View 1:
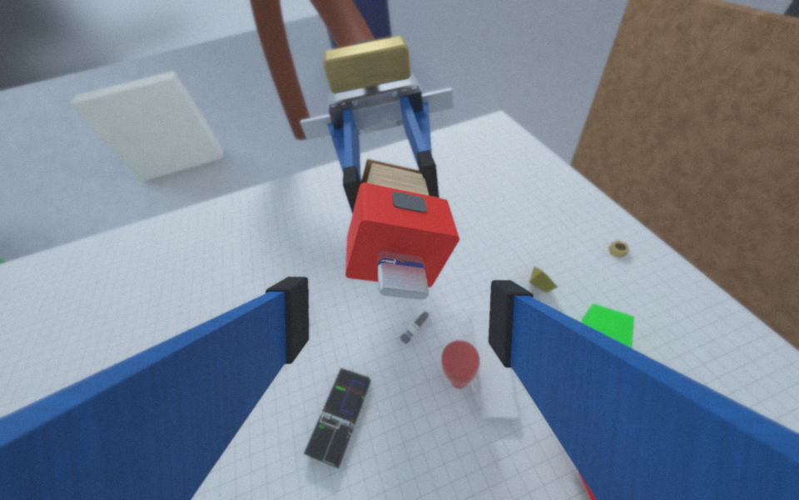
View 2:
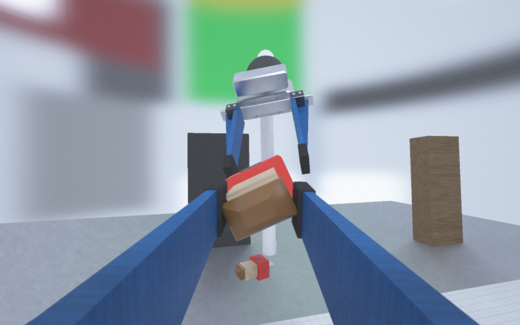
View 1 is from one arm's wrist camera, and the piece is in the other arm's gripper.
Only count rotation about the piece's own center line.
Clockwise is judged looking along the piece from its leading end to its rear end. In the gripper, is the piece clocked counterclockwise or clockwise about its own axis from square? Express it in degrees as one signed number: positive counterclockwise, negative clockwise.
-26
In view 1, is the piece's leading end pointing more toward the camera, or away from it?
toward
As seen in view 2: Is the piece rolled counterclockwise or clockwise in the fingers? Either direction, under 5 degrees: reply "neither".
counterclockwise
